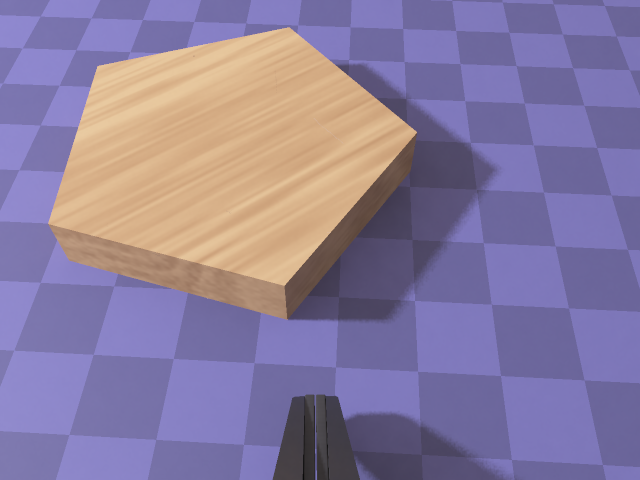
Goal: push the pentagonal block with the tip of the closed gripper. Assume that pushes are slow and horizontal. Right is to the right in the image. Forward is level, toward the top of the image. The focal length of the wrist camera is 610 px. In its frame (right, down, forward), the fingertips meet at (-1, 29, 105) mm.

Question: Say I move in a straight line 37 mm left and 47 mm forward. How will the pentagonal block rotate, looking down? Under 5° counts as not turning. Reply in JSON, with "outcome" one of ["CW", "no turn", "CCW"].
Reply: {"outcome": "CW"}

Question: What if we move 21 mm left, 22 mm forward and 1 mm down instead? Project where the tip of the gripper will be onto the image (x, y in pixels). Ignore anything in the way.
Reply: (210, 296)

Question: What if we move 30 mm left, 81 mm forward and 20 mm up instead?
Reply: (182, 21)
